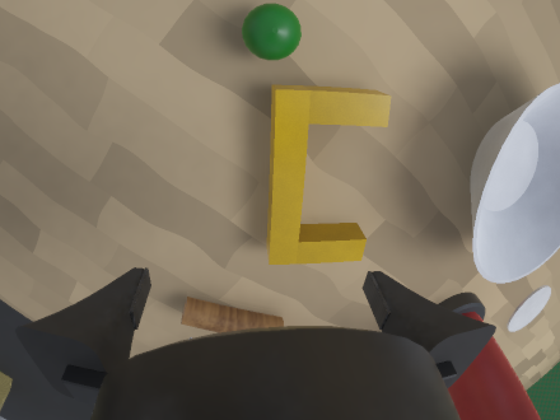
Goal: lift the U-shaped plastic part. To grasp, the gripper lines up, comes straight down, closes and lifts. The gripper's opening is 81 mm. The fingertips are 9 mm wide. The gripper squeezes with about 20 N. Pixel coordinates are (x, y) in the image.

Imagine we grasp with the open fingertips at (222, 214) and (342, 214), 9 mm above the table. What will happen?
It's held firmly, and lifts cleanly.
